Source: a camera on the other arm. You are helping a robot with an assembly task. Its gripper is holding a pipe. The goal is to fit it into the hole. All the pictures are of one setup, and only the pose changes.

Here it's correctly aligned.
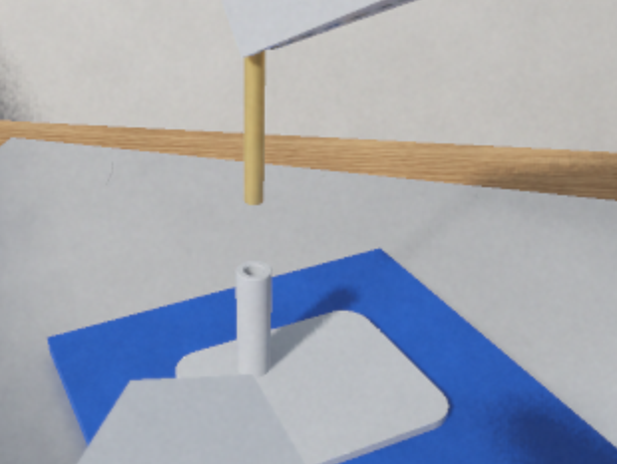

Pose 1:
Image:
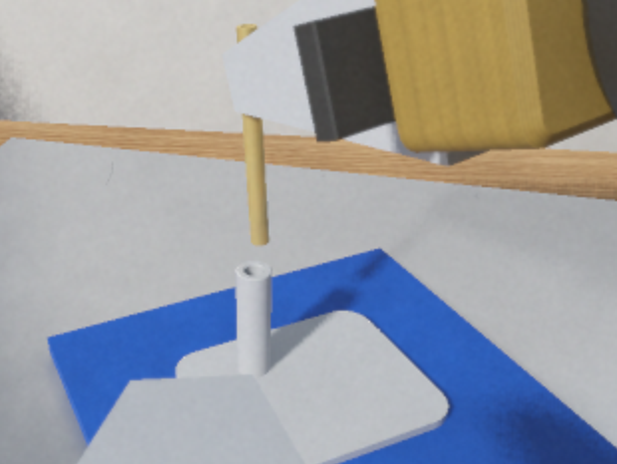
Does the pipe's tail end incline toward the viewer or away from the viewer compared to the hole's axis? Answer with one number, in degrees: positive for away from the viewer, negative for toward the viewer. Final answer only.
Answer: 4.1
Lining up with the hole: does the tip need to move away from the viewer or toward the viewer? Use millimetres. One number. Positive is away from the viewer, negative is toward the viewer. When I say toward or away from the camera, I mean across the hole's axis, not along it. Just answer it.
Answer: -5
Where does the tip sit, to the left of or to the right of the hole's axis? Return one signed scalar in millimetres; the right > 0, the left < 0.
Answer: 2
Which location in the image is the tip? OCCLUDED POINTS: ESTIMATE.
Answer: x=260, y=241
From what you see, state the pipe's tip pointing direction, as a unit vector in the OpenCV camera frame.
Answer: [0.09, 0.88, 0.47]

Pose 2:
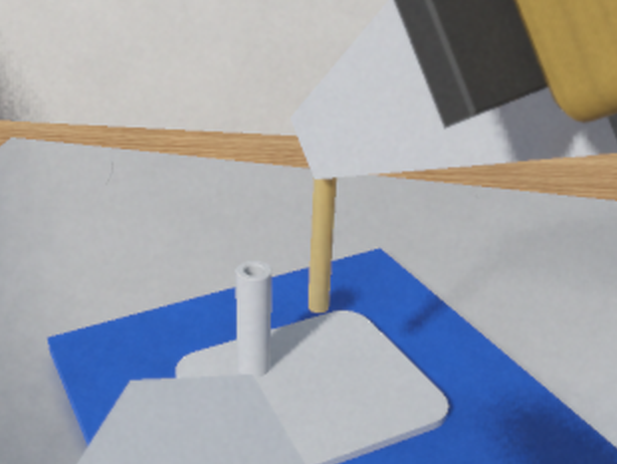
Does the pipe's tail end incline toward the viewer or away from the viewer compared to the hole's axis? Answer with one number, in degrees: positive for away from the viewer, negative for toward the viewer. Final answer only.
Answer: -4.0
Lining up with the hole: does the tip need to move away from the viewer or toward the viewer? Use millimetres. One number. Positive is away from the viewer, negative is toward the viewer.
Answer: 25
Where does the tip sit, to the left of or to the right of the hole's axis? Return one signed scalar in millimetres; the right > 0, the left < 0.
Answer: 21
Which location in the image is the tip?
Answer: x=318, y=306
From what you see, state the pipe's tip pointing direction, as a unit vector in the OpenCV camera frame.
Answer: [0.05, 0.80, 0.59]

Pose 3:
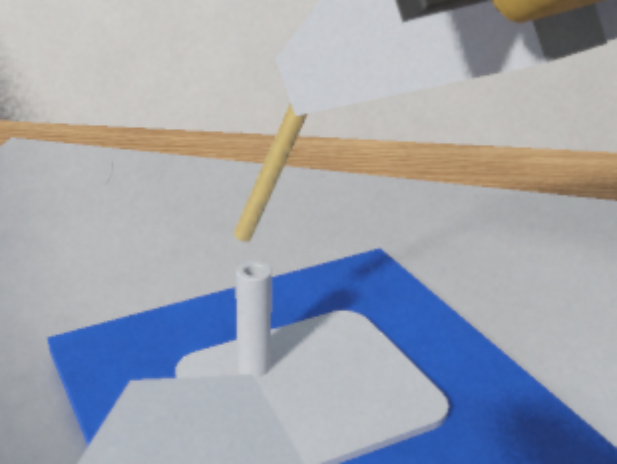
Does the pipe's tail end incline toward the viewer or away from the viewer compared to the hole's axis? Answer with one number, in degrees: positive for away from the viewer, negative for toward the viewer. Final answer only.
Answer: -2.4
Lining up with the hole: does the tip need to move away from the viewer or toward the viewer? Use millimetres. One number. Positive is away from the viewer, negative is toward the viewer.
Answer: -2
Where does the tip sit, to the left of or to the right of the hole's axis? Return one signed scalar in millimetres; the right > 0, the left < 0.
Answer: -4
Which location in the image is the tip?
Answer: x=242, y=236
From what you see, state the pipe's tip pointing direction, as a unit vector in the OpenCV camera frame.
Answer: [-0.32, 0.77, 0.56]

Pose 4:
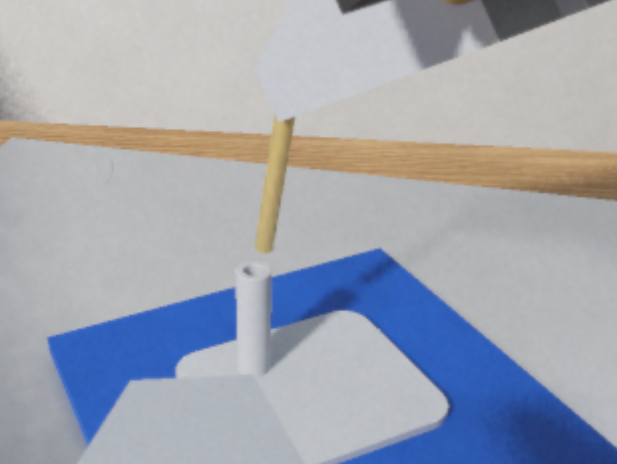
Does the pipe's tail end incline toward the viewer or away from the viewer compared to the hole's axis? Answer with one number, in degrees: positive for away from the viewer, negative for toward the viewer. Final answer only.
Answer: -2.0
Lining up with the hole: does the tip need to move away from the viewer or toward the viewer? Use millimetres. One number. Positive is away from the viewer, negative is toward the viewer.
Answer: -2
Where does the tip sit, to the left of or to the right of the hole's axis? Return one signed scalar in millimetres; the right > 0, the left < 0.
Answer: 3
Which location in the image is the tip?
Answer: x=263, y=248
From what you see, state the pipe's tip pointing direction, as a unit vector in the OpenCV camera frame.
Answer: [-0.09, 0.82, 0.57]

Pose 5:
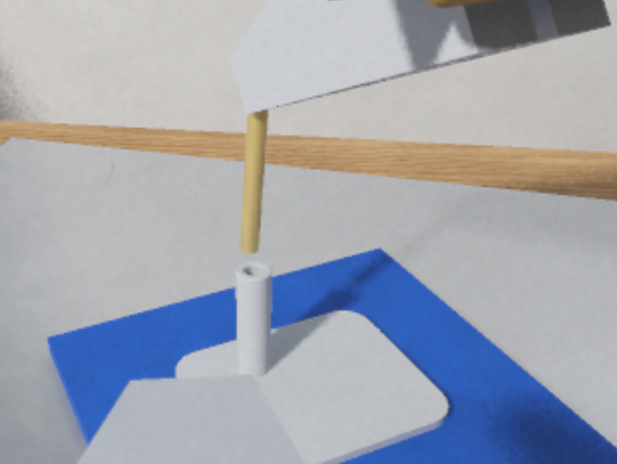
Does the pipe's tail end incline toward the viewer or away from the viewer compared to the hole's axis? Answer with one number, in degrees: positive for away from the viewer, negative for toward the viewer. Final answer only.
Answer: 2.3
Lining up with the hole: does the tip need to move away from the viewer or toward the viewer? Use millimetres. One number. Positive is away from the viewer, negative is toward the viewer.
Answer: 1
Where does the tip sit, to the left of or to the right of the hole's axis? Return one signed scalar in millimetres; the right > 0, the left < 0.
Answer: -2
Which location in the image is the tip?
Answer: x=249, y=248
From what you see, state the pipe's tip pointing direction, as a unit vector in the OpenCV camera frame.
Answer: [-0.02, 0.86, 0.50]

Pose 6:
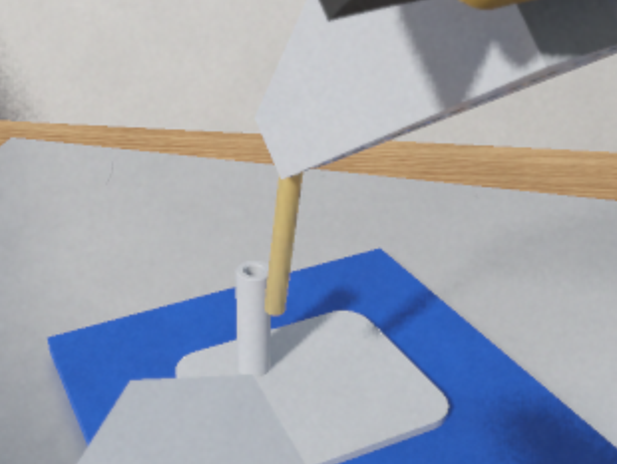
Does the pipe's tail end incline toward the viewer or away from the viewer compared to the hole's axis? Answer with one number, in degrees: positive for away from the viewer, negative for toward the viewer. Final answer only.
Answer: -5.9
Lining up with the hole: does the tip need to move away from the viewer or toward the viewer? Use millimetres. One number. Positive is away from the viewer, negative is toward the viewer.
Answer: 32
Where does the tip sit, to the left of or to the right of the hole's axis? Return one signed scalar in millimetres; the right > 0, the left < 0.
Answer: 7
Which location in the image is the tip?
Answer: x=274, y=308
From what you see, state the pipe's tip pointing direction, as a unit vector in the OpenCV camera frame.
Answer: [-0.03, 0.78, 0.62]
